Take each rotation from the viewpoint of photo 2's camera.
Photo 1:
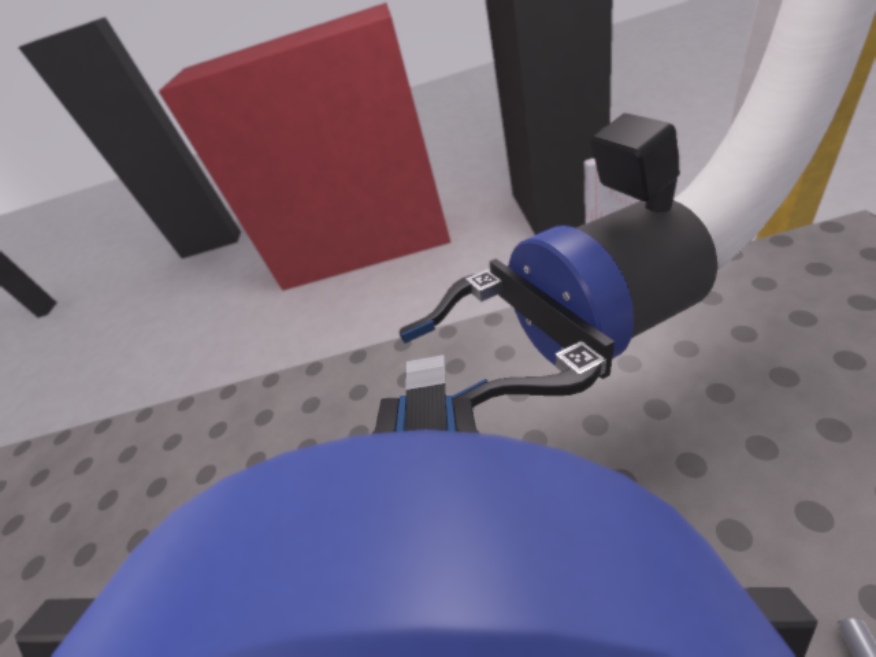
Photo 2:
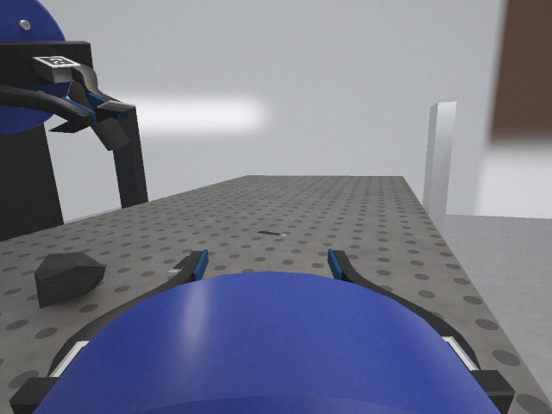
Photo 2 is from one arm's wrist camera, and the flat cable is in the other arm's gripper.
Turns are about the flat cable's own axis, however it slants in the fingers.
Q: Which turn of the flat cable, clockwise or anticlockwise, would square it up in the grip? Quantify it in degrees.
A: 18.8° anticlockwise

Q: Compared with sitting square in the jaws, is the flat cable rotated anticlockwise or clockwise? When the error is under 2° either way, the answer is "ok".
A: Clockwise
